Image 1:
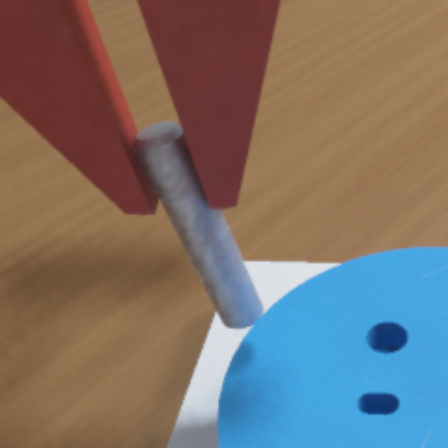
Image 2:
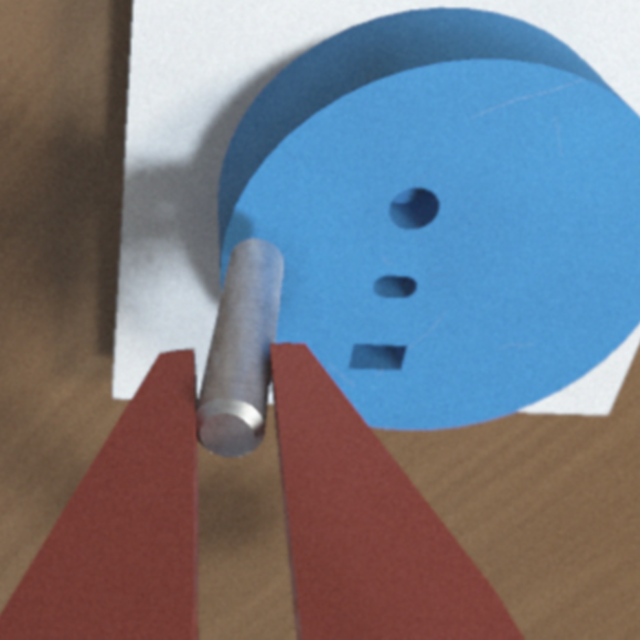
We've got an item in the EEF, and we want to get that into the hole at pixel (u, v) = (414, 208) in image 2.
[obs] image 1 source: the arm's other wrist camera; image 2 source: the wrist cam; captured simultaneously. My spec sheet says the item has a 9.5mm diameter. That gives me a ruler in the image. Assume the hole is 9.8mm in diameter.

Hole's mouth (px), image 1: x=387, y=337
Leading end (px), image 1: x=244, y=318
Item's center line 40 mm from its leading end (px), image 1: x=162, y=145
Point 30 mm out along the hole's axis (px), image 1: x=378, y=234
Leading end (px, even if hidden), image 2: x=257, y=258
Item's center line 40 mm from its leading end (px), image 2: x=229, y=420
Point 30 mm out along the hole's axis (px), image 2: x=459, y=320
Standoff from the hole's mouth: 10.5 mm
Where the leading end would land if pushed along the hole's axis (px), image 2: x=253, y=223
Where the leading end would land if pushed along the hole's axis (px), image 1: x=255, y=350

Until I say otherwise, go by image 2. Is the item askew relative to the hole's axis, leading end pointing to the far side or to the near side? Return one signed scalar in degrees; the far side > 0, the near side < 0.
9

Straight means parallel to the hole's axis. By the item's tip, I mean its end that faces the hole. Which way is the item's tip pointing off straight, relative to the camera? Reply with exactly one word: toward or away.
away

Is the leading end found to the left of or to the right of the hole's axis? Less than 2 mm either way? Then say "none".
Left
